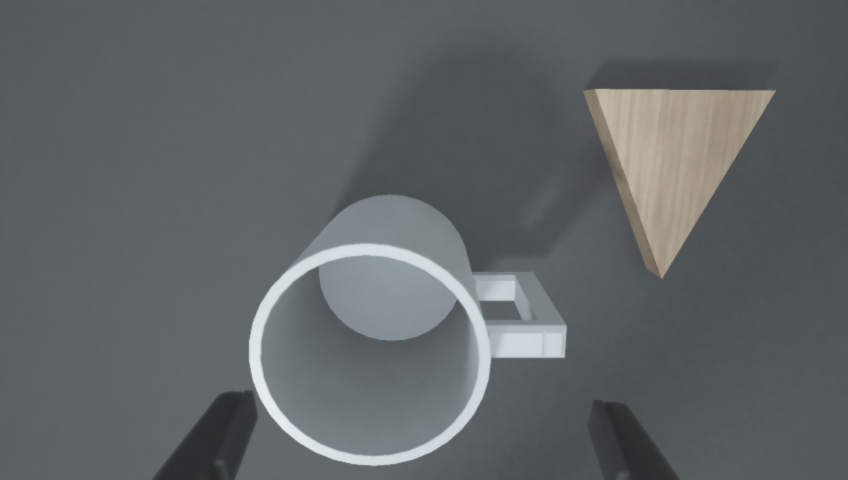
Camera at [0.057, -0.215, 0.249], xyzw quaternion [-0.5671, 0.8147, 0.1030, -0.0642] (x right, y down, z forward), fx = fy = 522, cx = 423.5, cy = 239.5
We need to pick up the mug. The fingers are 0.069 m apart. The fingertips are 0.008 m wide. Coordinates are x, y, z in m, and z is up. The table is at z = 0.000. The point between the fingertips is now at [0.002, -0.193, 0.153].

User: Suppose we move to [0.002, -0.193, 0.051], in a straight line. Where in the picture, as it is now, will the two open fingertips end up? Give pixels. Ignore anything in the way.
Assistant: [339, 263] and [513, 268]

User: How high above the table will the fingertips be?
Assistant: 0.051 m

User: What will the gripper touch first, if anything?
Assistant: The mug
